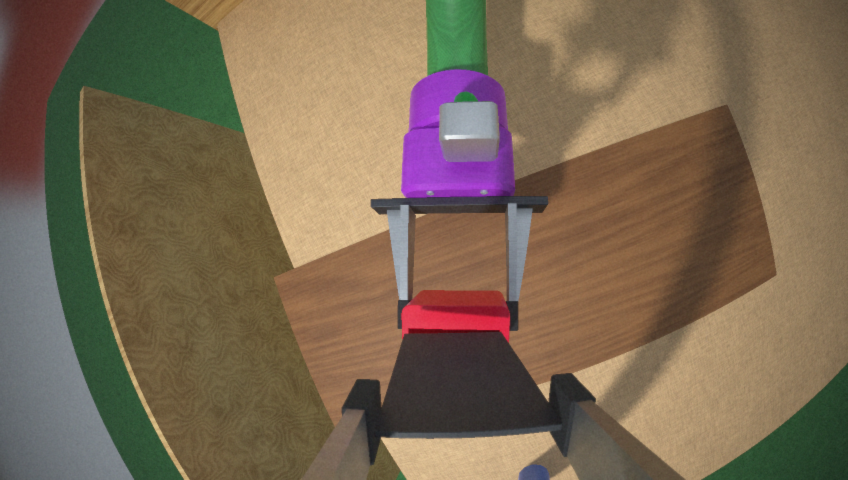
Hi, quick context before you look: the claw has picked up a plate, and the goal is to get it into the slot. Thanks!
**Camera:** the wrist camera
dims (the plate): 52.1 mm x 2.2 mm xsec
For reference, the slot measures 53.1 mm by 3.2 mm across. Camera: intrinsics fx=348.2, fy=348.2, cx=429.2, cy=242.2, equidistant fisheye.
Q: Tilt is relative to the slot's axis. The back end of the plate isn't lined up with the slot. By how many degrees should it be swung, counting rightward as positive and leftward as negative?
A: -6.8°

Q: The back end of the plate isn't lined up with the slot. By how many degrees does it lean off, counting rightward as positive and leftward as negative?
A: +6.8°

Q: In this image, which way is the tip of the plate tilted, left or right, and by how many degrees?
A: Left, 6.8 degrees

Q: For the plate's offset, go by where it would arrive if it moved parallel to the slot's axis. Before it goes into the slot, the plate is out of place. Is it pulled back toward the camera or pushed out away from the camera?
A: Pulled back

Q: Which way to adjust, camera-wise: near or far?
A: Far.

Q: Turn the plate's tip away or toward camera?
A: toward

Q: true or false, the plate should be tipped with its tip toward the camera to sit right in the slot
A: true
